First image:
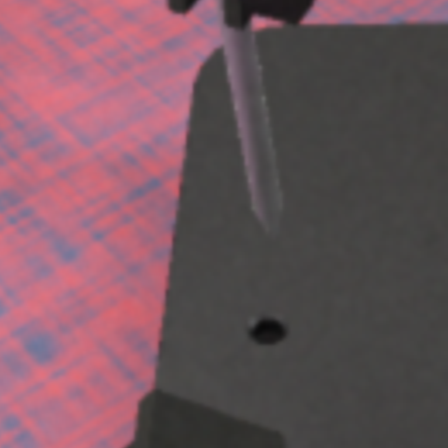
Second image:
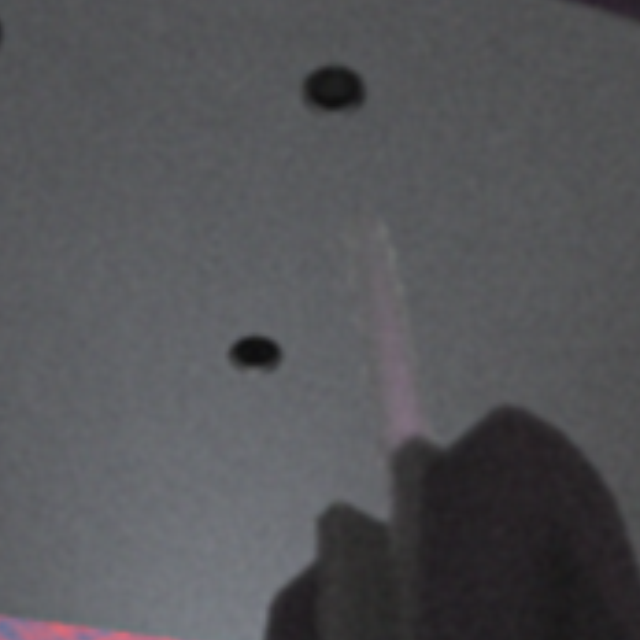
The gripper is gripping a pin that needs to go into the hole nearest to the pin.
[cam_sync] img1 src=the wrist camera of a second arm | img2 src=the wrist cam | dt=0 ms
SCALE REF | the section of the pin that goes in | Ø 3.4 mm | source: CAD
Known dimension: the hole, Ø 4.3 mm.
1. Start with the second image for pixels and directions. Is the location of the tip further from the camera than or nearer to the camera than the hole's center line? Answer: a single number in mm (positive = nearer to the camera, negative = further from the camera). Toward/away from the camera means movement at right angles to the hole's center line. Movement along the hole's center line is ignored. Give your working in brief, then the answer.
The second image: tip at (359, 204), hole at (333, 93)
The first image: tip at (273, 238), hole at (268, 328)
Let g be the gap along the axis, d the offset away from the second image's camera, and s the offset to the right in the second image
s ≈ 1.3 mm
In the second image it looks 8.8 mm out along the axis: 0.48 g + 0.88 d - 0.01 s = 8.8
In the first image it looks 10.9 mm out along the axis: 0.64 g + 0.17 d + 0.75 s = 10.9
Solving: g = 15.0 mm, d = 1.8 mm
Answer: -1.8
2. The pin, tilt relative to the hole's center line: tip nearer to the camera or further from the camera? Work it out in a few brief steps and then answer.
If it were straight, the pin would be seen about 34° from end-on
It's seen about 31° from end-on
Its rear end leans 34 - 31 = 3° nearer to the camera, so its tip points further from the camera
Answer: Further
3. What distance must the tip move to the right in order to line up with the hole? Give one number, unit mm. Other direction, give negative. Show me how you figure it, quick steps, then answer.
Tip at (359, 204), hole at (333, 93)
Gap along the axis ≈ 14.8 mm
Pushed straight in, it lands at (351, 111)
Its miss has a component of 15.5 px to the right
Scale that way ≈ 11.64 px/mm
Offset = 15.5 / 11.64 = 1.3 mm
Answer: -1.3
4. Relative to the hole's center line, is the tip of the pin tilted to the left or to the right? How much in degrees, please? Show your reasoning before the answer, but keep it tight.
Tip at (359, 204)
20 mm back along its center line: (389, 358)
If it were straight, that would be at (373, 374)
The difference has a component of 16.9 px to the right
At about 15.44 px/mm, that's 16.9 / 15.44 = 1.1 mm
Its rear end leans asin(1.1 / 20) = 3° that way, so its tip points to the left
Answer: 3° left
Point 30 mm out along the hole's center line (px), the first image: (253, 156)
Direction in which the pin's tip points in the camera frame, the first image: [0.09, 0.68, 0.73]
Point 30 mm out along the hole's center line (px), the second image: (348, 307)
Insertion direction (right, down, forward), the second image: [0.00, -0.81, 0.59]
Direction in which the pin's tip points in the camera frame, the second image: [-0.05, -0.77, 0.64]
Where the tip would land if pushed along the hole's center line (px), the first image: (279, 317)
